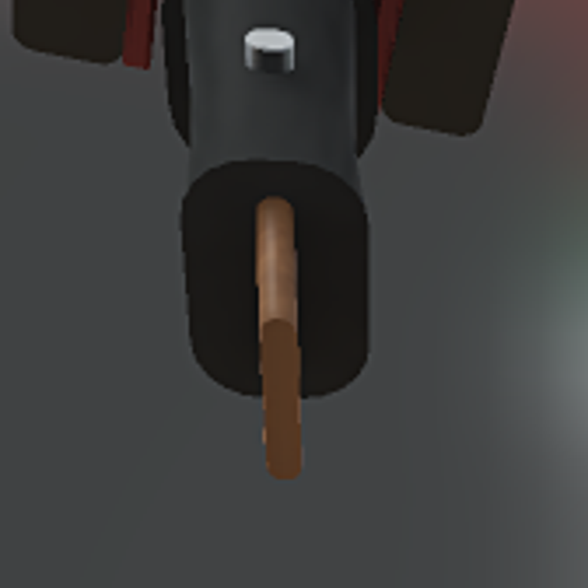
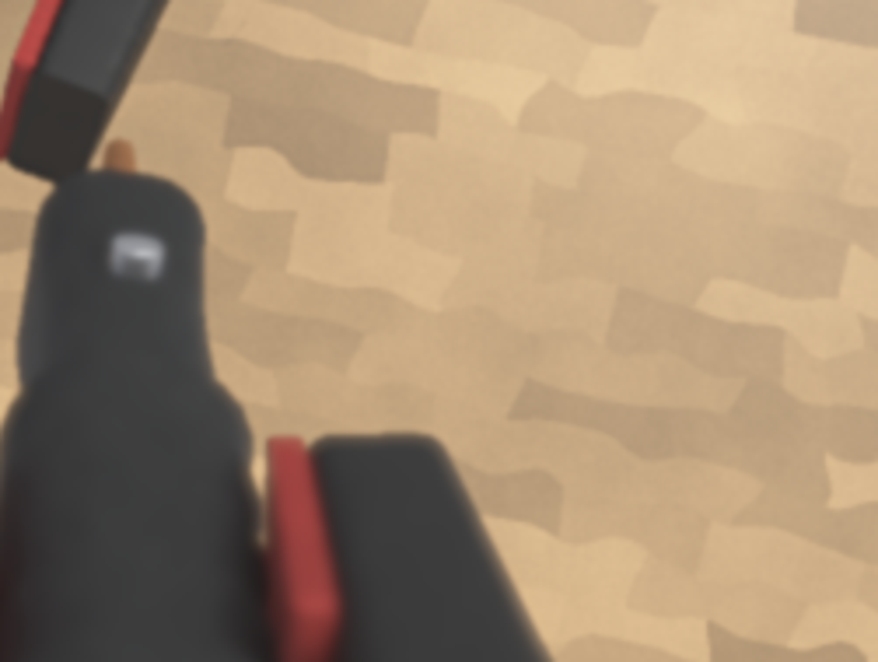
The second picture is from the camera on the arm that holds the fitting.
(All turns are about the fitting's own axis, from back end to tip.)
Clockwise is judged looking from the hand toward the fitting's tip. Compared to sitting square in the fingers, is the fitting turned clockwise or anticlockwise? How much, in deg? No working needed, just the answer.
Clockwise, 9.3 degrees

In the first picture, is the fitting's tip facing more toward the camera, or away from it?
Toward

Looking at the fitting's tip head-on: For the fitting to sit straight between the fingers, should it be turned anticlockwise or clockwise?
Clockwise
